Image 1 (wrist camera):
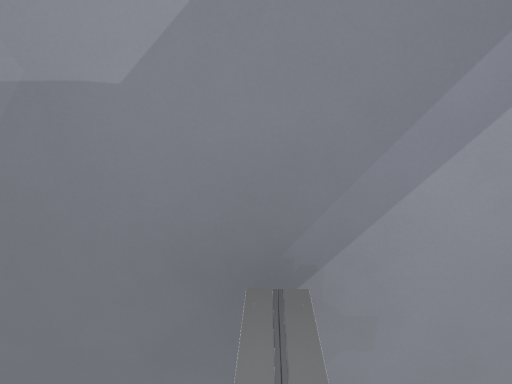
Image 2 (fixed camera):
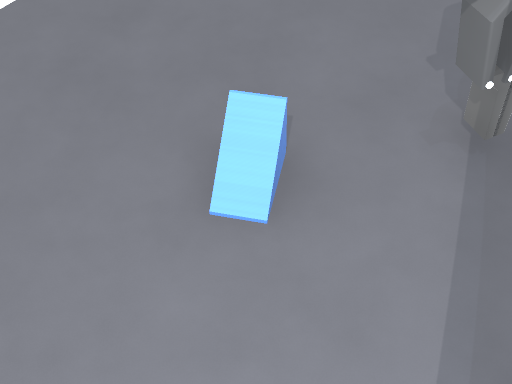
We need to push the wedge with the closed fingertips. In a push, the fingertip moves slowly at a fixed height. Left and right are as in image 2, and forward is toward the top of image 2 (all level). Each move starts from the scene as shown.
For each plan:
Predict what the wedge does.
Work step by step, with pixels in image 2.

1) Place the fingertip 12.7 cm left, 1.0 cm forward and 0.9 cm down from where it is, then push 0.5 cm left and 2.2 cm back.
Center of mass: (251, 153)
Path: (287, 126) to (281, 150)
Looking along the push, its line passes 1.6 cm left of the center of mass.
Pushing on the left turns it clockwise.
Answer: It slides, and turns clockwise by about 25° (seen from above).

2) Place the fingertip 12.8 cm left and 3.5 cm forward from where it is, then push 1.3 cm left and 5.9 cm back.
Center of mass: (251, 153)
Path: (284, 92) to (266, 154)
Looking along the push, its line passes 0.9 cm left of the center of mass.
Pushing on the left turns it clockwise.
Answer: It slides, and turns clockwise by about 35° (seen from above).
